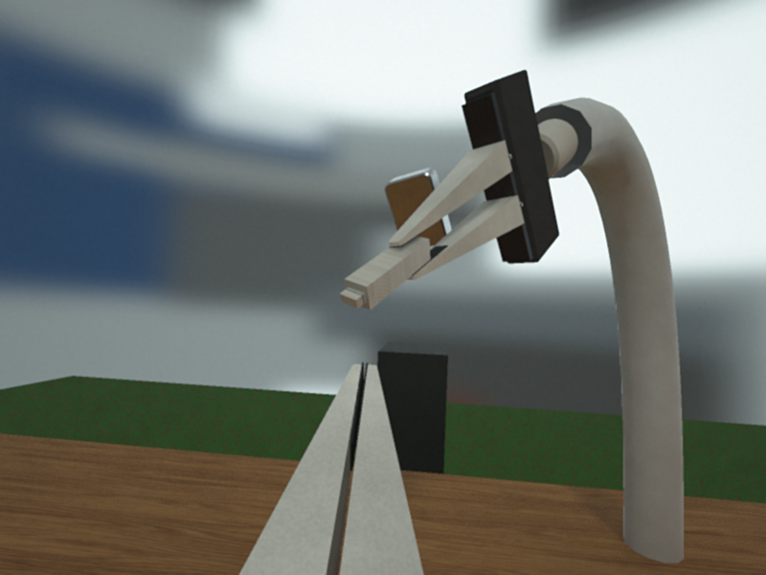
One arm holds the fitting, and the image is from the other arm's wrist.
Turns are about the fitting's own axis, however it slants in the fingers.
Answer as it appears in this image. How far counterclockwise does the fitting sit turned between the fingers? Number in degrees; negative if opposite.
-18
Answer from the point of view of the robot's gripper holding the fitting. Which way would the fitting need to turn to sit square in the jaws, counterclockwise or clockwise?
Clockwise
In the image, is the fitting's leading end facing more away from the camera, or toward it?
Toward
